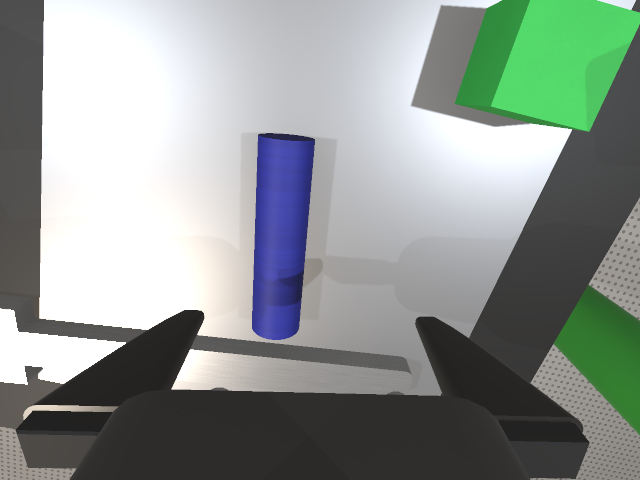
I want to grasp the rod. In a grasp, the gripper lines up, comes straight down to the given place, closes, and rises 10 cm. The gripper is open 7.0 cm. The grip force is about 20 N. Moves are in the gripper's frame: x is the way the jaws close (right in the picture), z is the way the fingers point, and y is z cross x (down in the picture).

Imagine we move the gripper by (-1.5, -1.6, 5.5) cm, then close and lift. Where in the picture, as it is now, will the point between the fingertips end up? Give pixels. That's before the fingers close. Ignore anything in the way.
(280, 220)

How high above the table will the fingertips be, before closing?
1.1 cm

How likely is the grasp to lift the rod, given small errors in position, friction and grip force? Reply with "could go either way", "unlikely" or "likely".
likely

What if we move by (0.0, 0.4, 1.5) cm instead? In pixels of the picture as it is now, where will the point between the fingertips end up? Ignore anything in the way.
(310, 306)
